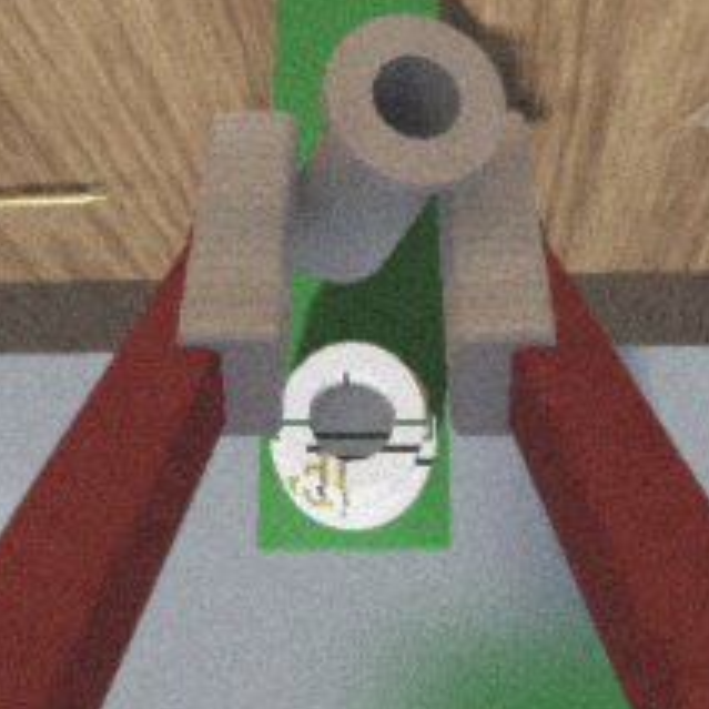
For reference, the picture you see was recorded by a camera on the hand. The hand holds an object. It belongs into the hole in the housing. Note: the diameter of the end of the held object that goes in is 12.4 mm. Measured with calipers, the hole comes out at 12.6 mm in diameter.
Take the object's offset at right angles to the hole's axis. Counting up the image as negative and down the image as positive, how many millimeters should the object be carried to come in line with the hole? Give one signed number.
+8.2 mm
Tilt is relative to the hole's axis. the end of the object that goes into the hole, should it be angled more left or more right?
right
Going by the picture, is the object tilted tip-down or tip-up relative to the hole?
tip-down
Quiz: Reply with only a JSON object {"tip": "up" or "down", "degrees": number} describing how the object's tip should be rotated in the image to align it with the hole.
{"tip": "up", "degrees": 4}
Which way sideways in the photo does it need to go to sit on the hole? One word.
right
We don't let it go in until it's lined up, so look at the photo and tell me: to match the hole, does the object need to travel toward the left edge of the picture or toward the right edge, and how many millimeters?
Toward the right edge, 0.9 mm
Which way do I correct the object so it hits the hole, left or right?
right
